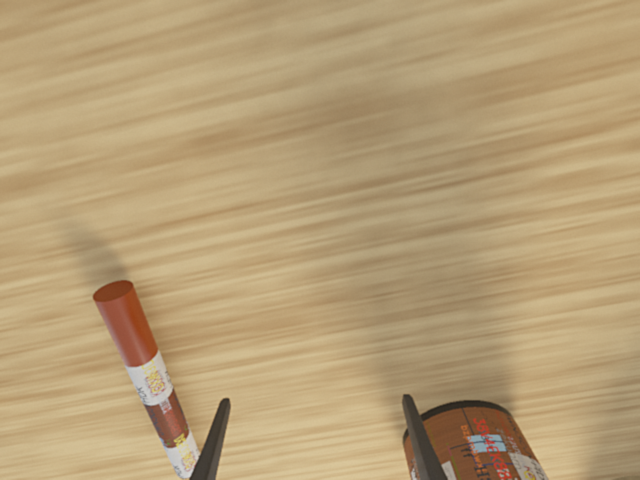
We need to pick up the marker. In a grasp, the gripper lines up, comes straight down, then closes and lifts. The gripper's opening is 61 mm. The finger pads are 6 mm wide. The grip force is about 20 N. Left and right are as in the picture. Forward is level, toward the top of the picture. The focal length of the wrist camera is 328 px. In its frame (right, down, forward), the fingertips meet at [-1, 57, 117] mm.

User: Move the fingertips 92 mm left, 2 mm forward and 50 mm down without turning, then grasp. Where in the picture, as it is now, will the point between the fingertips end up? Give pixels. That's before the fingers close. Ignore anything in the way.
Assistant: [125, 307]

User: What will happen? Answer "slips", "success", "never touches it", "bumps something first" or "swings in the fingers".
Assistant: success

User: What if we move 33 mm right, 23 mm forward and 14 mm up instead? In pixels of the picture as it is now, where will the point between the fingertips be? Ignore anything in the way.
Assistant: [430, 389]

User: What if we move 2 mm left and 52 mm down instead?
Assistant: [311, 305]

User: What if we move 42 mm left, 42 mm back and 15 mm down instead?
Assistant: [223, 432]

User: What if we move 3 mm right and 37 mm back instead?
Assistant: [325, 458]

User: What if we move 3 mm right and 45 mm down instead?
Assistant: [321, 315]

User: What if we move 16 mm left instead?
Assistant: [272, 401]

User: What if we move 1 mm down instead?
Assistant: [317, 398]

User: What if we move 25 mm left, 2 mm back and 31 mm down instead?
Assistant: [258, 341]
